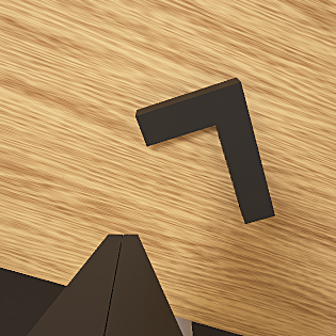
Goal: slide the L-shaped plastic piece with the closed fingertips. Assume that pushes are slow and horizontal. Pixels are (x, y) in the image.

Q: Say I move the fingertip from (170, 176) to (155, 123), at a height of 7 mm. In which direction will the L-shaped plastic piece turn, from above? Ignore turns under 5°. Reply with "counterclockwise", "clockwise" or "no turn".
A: clockwise

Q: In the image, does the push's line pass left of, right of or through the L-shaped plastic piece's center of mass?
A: Left of it

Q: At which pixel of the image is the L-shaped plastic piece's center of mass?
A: (220, 143)

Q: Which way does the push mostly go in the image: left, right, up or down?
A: up
